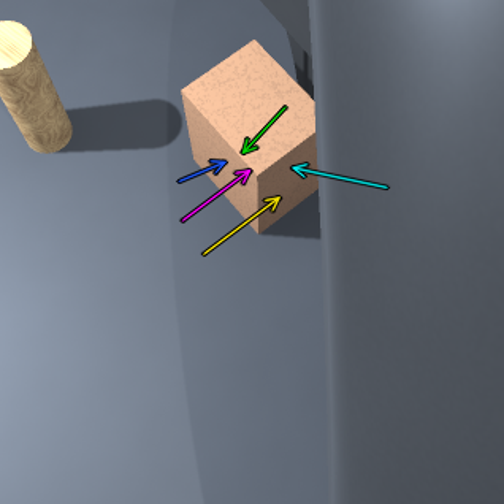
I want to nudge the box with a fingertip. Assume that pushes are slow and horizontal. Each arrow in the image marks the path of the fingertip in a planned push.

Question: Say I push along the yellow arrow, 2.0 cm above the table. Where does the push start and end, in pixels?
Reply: From [203, 254] to [278, 197]

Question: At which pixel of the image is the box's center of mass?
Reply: [256, 141]

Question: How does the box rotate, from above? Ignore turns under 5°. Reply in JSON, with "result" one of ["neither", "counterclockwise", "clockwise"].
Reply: {"result": "counterclockwise"}
